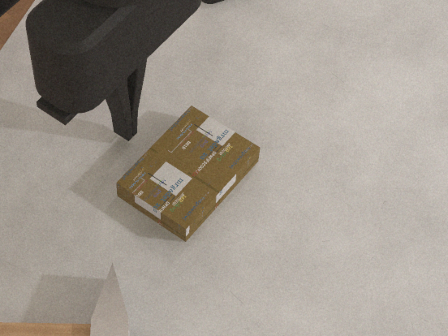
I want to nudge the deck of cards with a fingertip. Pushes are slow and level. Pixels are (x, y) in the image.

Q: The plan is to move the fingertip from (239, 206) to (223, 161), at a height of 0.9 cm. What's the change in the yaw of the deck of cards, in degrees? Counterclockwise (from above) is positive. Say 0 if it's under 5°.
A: 26

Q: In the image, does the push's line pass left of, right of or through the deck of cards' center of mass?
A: Right of it

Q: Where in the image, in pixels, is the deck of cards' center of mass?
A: (188, 171)

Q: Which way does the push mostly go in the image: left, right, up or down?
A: up
